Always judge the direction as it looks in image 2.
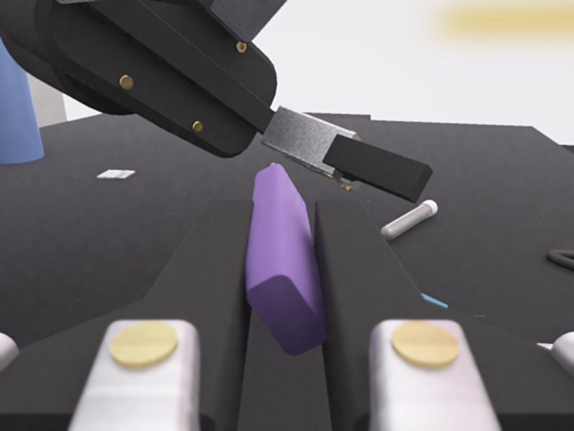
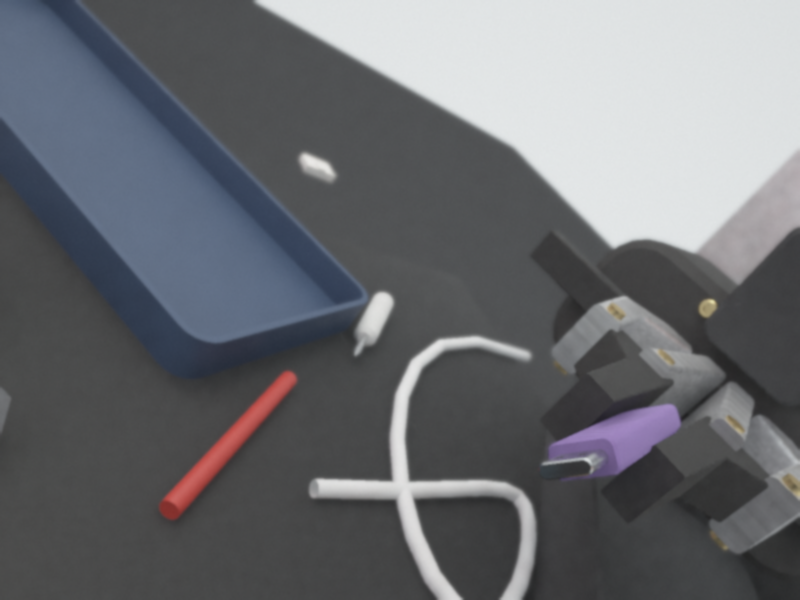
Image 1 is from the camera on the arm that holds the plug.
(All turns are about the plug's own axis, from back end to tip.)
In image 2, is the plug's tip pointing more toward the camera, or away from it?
Toward
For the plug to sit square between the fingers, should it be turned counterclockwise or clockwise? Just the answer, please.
Counterclockwise
